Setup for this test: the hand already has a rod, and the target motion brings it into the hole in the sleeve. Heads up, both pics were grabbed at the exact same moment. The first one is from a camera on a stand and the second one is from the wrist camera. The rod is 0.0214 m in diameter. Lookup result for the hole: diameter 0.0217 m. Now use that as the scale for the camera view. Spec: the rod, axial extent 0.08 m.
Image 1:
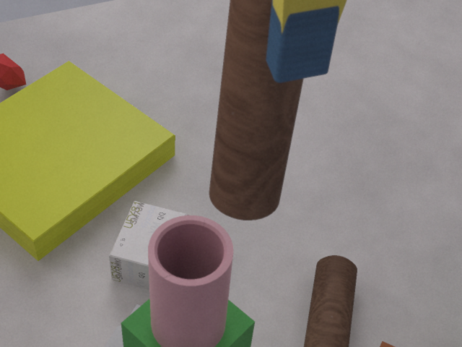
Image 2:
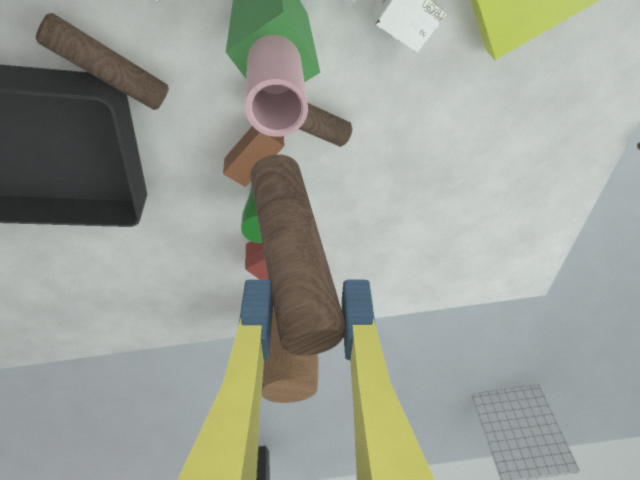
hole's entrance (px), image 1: x=190, y=249
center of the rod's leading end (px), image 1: x=243, y=200
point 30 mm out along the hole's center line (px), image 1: x=192, y=190
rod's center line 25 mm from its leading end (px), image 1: x=253, y=135
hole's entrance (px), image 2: x=276, y=109
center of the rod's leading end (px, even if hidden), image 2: x=274, y=171
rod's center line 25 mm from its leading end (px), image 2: x=284, y=213
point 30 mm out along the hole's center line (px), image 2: x=278, y=148
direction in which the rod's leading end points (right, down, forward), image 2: [-0.22, -0.77, 0.60]
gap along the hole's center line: 24.0 mm
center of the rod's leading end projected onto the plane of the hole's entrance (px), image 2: x=273, y=139
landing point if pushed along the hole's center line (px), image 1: x=238, y=245
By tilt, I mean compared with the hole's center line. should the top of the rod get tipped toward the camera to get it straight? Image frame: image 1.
yes
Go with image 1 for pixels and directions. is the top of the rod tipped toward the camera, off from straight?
no
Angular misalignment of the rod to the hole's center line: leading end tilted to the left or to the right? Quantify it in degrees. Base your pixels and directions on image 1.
left, 2°
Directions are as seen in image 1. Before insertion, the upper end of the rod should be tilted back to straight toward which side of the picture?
Left
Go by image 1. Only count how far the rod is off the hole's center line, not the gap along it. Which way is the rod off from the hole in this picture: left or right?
right
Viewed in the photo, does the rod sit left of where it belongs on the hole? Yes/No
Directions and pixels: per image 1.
No
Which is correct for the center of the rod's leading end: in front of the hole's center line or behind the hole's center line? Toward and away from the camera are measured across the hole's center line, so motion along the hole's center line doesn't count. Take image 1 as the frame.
behind
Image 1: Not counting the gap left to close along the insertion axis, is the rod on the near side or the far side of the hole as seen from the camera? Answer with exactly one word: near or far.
far
